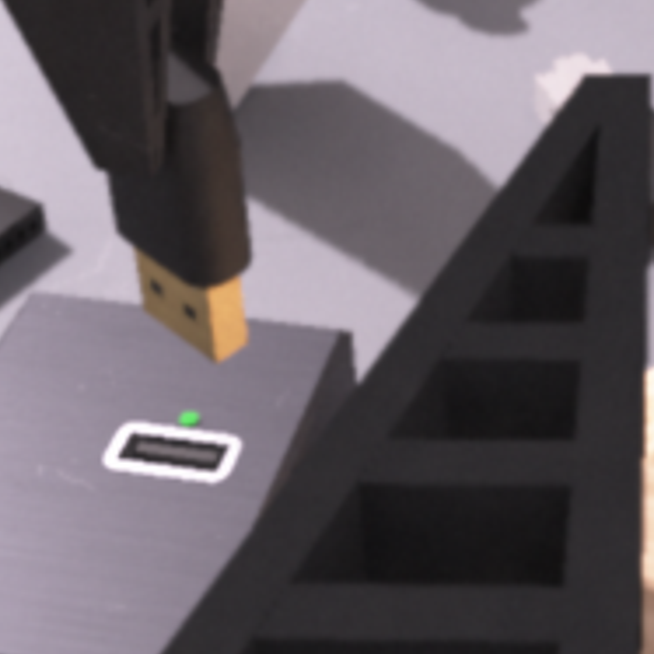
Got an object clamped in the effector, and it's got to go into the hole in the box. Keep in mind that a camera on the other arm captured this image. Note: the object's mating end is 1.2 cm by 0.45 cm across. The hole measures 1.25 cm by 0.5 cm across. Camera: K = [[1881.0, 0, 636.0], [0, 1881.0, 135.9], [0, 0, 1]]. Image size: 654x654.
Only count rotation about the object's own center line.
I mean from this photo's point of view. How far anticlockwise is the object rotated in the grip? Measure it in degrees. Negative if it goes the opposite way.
-30
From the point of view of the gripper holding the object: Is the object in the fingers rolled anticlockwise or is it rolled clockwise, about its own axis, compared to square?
Clockwise
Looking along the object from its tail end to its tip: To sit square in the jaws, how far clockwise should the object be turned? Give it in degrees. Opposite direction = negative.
-30
